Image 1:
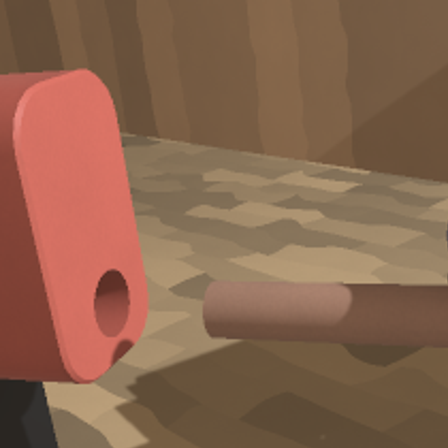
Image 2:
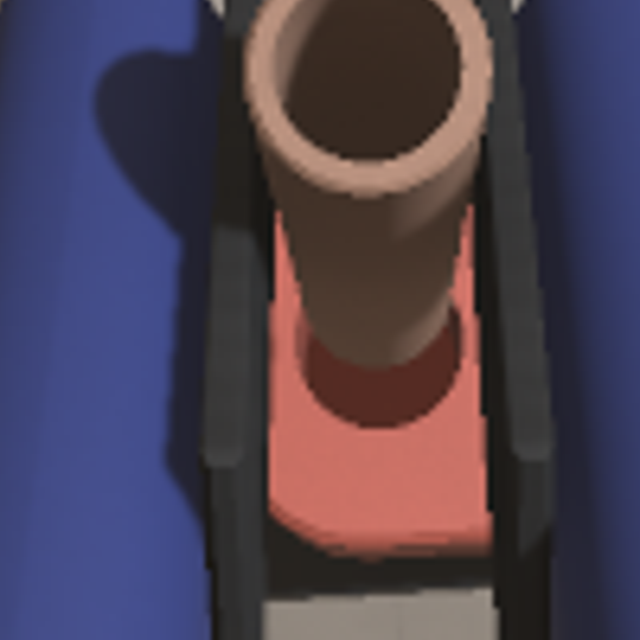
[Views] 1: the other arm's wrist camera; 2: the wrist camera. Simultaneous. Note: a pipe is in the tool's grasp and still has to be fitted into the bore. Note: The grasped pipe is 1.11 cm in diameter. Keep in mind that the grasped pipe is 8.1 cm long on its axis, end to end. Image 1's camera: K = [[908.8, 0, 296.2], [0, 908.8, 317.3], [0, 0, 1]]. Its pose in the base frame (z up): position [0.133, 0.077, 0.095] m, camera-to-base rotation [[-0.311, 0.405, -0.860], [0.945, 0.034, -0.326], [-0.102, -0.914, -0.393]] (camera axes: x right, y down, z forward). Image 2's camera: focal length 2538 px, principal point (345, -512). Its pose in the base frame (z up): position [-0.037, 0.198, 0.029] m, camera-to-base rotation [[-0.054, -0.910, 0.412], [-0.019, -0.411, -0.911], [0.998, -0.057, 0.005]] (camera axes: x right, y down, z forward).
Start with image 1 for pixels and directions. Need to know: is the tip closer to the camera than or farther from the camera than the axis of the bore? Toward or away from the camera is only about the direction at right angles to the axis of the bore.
Closer
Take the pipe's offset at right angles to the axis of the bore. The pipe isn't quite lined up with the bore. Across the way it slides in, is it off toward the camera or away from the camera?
toward
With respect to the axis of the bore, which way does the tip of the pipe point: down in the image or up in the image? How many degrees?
0 degrees
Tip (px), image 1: (214, 309)
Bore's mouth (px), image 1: (112, 303)
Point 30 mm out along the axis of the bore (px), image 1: (250, 308)
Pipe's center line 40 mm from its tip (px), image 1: (420, 315)
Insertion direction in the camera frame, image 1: [-0.94, -0.03, 0.33]
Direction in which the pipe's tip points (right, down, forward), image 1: [-0.94, -0.03, 0.33]
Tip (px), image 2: (375, 288)
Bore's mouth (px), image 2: (379, 339)
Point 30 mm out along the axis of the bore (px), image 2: (376, 294)
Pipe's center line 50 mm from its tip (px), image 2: (371, 177)
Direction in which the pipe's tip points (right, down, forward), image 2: [0.02, 0.41, 0.91]
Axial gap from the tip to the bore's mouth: 23.1 mm
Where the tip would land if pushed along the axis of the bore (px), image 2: (378, 323)
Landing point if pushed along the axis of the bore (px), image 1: (109, 305)
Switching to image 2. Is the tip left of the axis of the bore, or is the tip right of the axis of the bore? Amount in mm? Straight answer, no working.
Left, 0.1 mm
